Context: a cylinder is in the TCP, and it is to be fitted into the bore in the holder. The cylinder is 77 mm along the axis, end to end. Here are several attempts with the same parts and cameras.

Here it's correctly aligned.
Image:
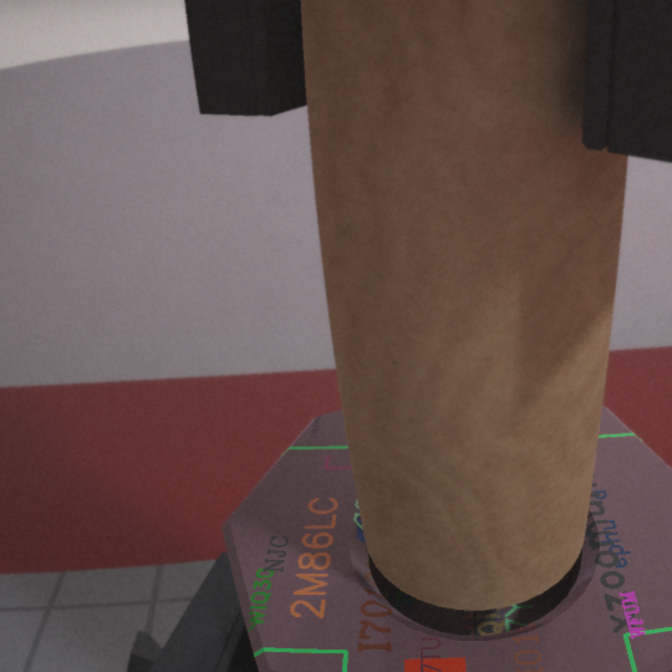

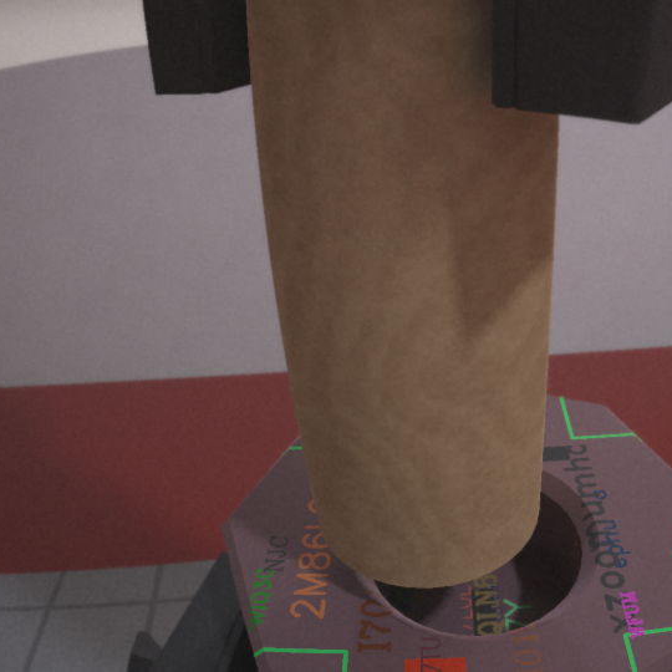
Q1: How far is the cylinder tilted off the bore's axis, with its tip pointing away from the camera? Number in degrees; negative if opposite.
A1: -2
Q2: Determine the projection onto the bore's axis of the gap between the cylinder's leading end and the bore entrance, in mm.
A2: 2.9 mm

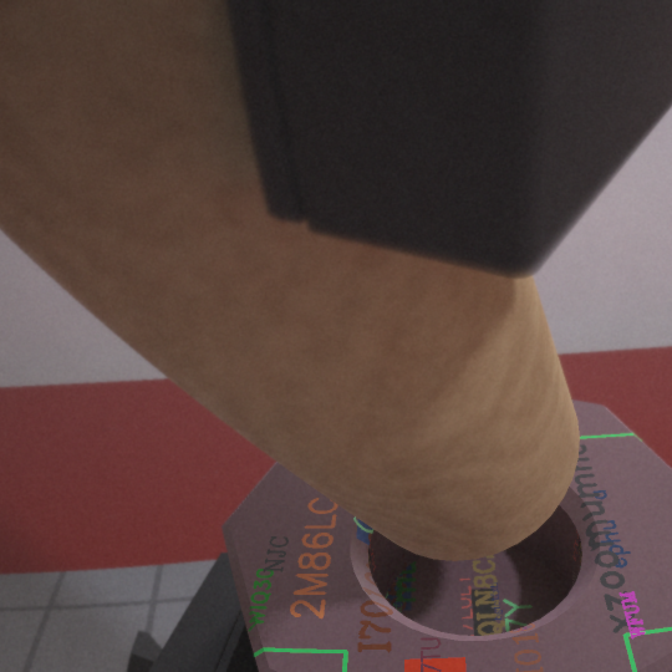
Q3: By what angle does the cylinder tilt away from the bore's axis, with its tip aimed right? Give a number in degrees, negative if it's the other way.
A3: 15
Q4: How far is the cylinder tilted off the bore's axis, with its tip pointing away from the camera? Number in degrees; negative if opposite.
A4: 27
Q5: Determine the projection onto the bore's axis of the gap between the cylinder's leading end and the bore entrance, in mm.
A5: 11.6 mm

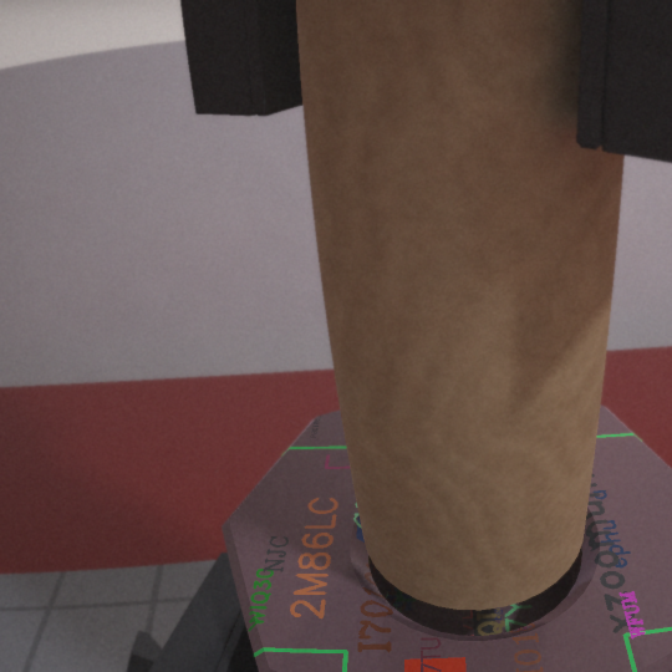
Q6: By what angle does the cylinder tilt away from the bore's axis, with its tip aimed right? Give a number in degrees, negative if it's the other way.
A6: 0
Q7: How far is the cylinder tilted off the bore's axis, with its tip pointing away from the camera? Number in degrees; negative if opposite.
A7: 0
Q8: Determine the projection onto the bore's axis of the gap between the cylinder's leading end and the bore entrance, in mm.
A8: 1.0 mm

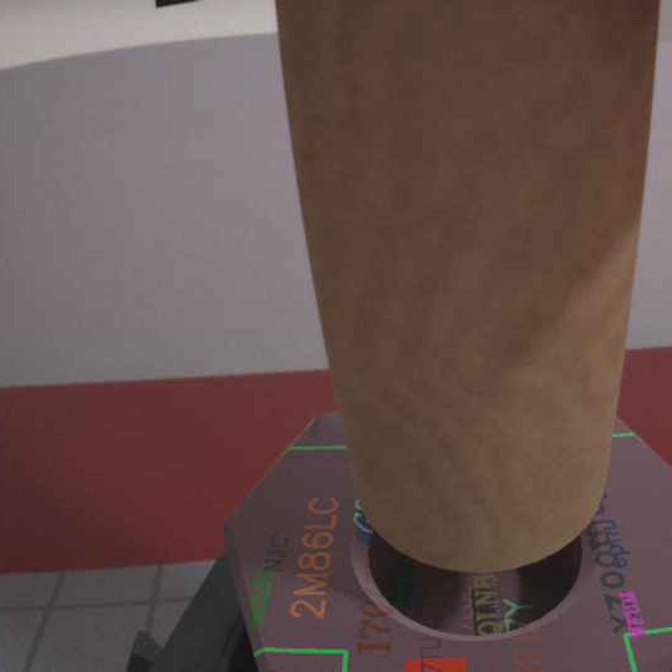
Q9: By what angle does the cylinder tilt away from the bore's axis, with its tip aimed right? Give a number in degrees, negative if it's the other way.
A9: 1
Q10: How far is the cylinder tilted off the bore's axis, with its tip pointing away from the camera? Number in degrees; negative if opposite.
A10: 5
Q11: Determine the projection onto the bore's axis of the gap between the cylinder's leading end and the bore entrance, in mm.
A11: 12.0 mm

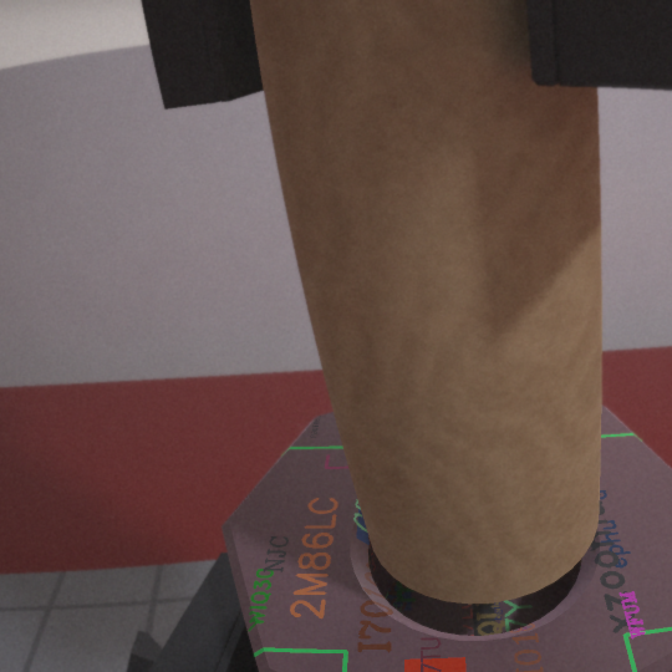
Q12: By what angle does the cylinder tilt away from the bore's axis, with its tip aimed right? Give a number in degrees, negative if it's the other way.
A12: 5
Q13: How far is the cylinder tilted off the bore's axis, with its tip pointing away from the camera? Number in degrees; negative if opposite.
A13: -1
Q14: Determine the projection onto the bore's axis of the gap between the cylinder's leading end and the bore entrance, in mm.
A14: 4.3 mm

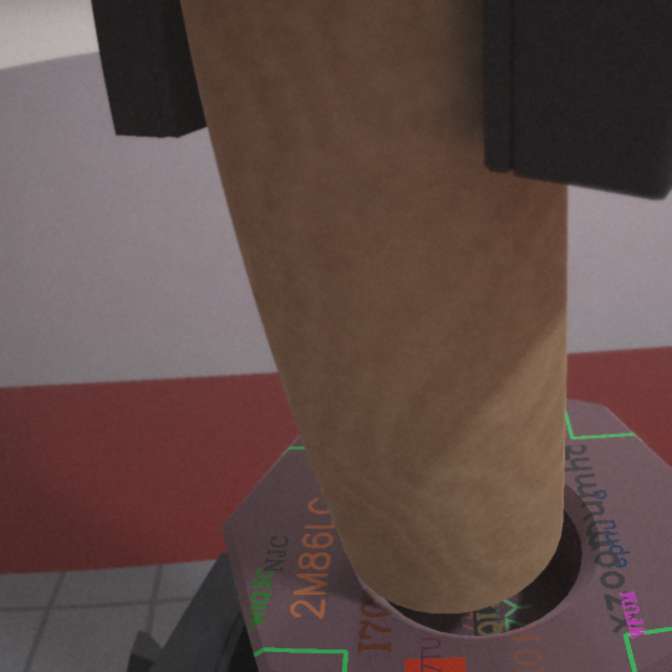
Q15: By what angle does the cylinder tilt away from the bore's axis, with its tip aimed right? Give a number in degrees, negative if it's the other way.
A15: 4
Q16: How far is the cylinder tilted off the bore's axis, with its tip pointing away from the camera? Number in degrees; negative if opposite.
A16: 6
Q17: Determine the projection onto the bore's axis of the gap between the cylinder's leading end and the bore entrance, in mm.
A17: 1.7 mm
